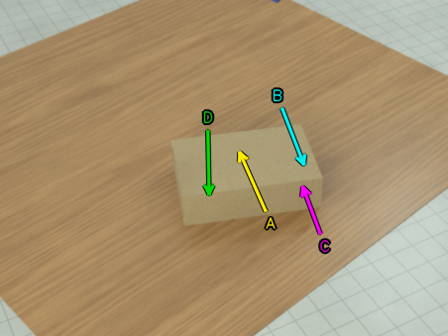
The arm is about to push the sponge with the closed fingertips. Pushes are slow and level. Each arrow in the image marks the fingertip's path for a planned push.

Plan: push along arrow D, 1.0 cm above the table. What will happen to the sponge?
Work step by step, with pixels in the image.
The push goes from (207, 131) to (209, 193).
In the image, it goes mostly down.
The center of mass is at (245, 173).
The push's line passes left of the center of mass.
Pushing down, left of the center of mass, turns it counterclockwise.
Answer: It slides, and turns counterclockwise by about 50° (seen from above).
